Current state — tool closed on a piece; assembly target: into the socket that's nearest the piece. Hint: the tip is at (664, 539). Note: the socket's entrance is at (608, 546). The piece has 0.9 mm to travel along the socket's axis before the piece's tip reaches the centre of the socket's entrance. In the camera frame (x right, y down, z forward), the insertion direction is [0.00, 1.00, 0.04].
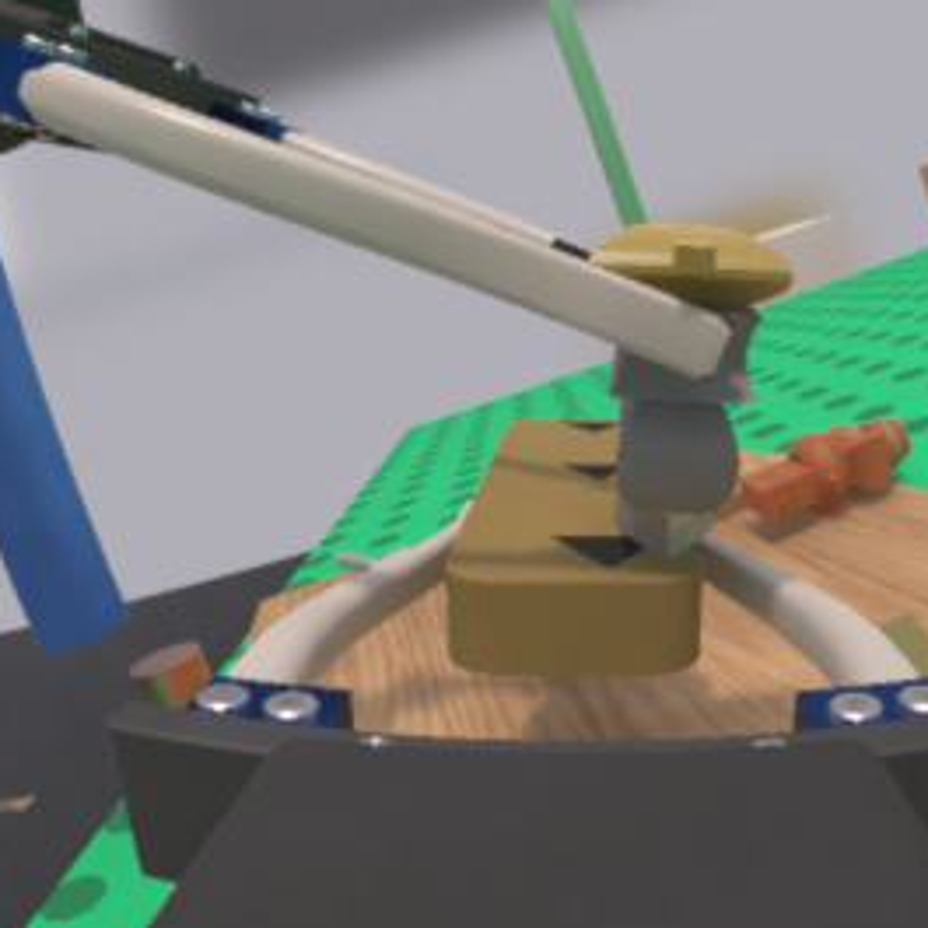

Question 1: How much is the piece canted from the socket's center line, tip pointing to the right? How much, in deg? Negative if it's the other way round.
-3

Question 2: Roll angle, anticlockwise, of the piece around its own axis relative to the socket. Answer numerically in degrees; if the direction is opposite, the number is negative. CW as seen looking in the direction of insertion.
-4

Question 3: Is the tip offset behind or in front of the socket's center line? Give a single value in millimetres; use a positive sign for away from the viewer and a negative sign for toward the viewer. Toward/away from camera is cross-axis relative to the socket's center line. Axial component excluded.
+1.1
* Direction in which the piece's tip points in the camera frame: [-0.03, 0.99, 0.12]
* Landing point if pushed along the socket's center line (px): (664, 545)
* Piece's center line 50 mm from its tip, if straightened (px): (667, 237)
